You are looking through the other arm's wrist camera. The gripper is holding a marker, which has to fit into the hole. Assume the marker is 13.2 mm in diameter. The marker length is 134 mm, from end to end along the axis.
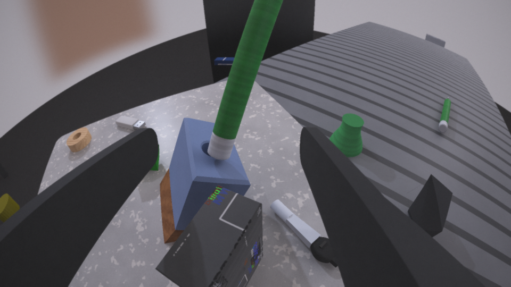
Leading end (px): (218, 155)
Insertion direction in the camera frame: [-0.43, 0.76, 0.48]
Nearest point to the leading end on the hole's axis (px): (214, 144)
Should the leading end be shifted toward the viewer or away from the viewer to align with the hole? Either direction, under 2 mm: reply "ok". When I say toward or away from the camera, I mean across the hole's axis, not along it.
Away
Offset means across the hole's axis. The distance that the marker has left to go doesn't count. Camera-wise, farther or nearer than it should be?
Nearer
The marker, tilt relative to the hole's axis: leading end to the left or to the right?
Right
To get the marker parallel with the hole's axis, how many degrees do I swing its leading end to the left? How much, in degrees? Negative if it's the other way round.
8
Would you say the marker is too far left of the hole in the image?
No
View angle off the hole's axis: 55°
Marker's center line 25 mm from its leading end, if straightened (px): (235, 118)
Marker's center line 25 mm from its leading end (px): (230, 114)
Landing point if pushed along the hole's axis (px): (216, 159)
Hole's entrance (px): (213, 148)
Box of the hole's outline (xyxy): [202, 141, 223, 156]
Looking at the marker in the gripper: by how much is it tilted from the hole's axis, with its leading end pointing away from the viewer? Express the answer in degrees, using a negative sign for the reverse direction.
-9
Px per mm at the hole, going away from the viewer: 1.0
